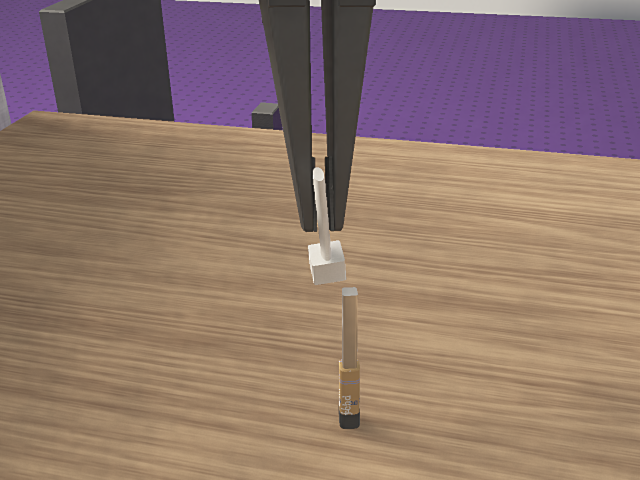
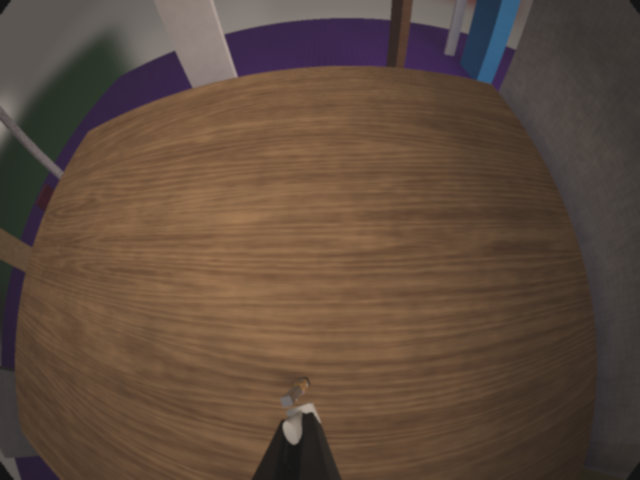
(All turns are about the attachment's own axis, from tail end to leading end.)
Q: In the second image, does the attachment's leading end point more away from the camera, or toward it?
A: away
